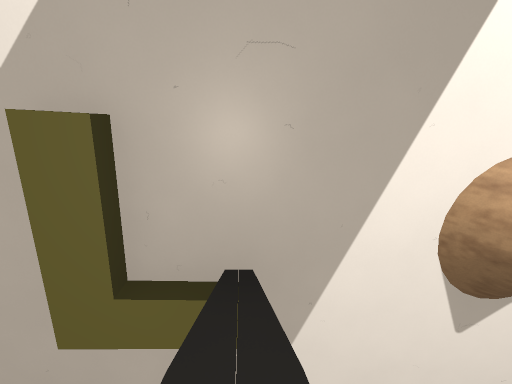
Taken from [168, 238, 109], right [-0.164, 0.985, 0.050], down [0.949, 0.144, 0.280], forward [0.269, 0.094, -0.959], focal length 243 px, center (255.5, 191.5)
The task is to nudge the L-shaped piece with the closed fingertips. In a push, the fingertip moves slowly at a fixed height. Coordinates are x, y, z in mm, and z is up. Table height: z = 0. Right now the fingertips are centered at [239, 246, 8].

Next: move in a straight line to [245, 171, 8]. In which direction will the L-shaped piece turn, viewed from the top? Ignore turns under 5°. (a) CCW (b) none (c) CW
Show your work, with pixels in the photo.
The push goes from [238, 276] to [72, 269].
In the photo, it goes mostly left.
The center of mass is at [121, 268].
The push's line passes through the center of mass.
Pushing left, through the center of mass, slides it with almost no turn.
Answer: b
